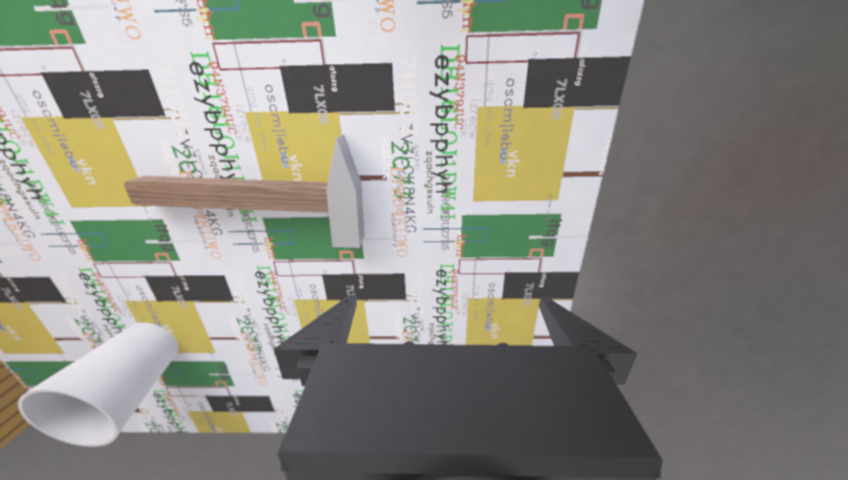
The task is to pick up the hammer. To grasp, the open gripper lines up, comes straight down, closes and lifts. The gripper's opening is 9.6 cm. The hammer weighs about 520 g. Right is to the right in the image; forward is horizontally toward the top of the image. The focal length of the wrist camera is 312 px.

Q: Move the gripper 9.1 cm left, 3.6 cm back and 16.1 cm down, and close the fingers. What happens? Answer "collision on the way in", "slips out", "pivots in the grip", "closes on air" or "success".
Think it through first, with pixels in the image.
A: Open fingertips: (305, 230) and (396, 231)
Their height above the table: 0.8 cm
Way in: clear.
The fingers overlap it by 1.9 cm from their tips.
Width at the pads: 2.6 cm
Once gripped, the pads press on it head-on.
Weight: about 520 g
Center of mass: (333, 201), 3.6 cm horizontally from the middle of where it's gripped
The pads can hold that.
Answer: success
